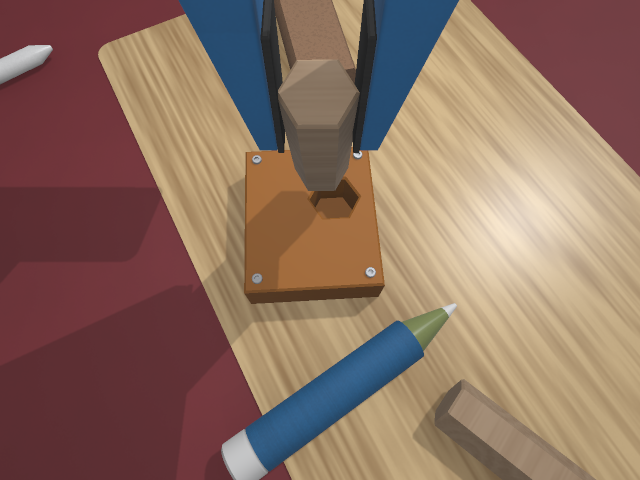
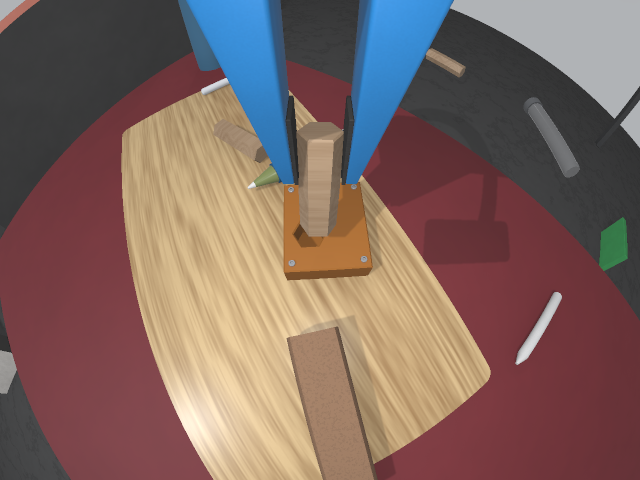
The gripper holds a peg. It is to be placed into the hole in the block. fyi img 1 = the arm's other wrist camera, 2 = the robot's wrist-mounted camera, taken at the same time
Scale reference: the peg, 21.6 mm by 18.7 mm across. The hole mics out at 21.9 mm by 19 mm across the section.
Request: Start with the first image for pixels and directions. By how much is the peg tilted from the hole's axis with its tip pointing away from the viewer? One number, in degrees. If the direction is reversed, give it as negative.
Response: +14.1

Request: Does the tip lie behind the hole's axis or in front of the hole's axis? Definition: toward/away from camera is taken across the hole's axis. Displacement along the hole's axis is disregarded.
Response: Behind

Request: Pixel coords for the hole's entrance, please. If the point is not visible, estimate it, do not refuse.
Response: [334, 197]

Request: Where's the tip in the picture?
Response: [321, 168]

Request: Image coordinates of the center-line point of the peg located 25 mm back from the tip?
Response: [320, 146]

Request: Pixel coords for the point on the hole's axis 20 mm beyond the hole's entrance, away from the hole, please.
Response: [336, 174]

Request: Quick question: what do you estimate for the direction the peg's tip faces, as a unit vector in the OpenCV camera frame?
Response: [0.02, 0.13, 0.99]

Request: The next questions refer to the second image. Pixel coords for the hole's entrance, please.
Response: [309, 232]

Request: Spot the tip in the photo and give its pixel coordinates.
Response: [318, 225]

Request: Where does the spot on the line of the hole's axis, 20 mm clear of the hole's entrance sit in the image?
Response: [308, 218]

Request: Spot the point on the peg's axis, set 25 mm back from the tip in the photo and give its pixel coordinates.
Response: [318, 194]

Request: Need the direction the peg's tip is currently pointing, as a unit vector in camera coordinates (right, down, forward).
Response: [-0.02, 0.62, 0.79]

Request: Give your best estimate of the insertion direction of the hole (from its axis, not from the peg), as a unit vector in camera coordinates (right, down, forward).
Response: [0.00, 0.41, 0.91]

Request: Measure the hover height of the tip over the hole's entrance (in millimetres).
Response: 17.9

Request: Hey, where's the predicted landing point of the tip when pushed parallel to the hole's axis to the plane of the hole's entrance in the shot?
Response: [318, 237]

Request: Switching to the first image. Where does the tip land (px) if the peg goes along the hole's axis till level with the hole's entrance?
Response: [321, 190]

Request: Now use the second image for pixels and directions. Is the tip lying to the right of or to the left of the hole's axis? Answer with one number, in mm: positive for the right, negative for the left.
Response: +5.6

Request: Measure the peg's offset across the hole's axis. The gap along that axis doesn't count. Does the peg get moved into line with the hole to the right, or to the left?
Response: left
